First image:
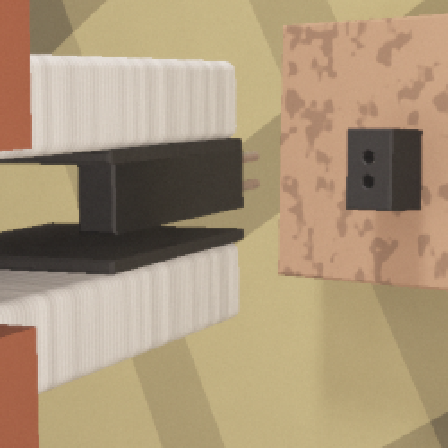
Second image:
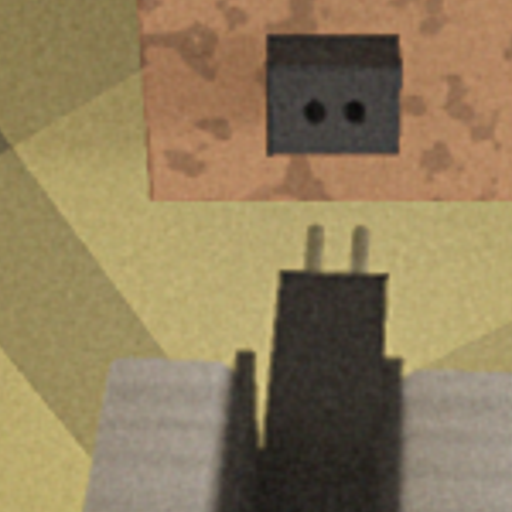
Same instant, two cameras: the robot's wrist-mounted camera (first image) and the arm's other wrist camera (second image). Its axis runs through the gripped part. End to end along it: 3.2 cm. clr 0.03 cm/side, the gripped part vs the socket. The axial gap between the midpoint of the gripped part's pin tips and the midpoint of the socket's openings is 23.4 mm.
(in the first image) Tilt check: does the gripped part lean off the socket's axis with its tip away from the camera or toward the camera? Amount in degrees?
away, 14°
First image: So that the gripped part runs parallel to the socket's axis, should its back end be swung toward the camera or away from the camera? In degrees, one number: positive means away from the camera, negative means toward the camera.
+14
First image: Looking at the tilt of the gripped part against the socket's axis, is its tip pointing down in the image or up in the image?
up
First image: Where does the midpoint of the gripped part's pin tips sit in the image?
[254, 170]
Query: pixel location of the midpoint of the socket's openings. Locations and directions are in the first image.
[367, 169]
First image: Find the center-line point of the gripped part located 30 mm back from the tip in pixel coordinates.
[109, 192]
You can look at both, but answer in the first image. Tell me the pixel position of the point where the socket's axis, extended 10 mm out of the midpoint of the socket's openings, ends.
[322, 169]
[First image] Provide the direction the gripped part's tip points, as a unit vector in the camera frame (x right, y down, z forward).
[0.32, -0.02, 0.95]
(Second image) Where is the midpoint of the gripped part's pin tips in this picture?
[338, 231]
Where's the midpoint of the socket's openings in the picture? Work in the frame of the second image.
[333, 112]
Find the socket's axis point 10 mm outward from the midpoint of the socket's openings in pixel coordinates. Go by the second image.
[336, 159]
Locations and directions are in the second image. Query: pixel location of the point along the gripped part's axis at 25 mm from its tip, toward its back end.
[319, 477]
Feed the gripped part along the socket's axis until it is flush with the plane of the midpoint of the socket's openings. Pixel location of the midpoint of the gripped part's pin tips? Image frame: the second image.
[332, 112]
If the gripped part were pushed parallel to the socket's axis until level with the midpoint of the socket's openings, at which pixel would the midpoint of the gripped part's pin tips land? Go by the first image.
[367, 169]
